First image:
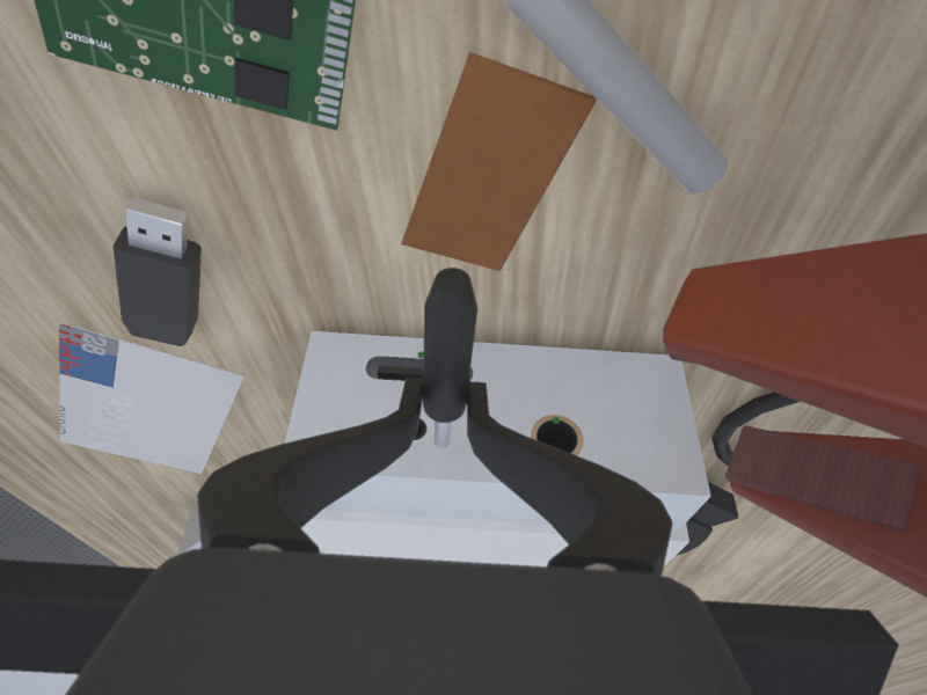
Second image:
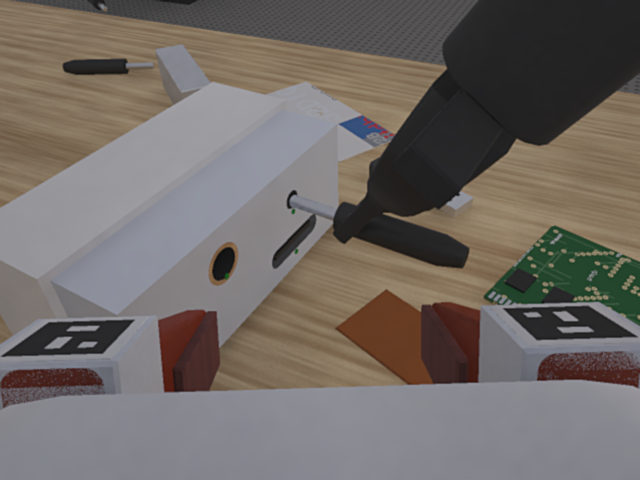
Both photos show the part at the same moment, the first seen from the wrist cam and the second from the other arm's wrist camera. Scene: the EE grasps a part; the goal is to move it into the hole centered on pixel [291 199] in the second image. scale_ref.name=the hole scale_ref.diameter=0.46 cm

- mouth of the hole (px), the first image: (413, 428)
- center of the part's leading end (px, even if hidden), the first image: (441, 442)
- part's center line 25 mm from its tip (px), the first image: (445, 386)
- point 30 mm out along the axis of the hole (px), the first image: (412, 361)
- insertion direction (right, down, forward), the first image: [-0.06, 0.60, 0.80]
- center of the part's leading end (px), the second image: (291, 200)
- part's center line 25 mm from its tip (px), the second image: (360, 223)
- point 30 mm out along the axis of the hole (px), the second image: (370, 225)
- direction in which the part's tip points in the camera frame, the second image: [-0.86, -0.31, 0.41]
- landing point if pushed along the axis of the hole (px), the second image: (278, 195)
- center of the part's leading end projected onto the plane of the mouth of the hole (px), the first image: (441, 452)
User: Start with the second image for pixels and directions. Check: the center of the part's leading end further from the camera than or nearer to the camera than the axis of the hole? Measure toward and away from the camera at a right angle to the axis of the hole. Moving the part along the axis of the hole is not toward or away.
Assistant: nearer
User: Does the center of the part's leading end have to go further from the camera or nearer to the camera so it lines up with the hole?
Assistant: further
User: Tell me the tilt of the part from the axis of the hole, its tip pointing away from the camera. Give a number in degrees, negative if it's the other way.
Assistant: 0
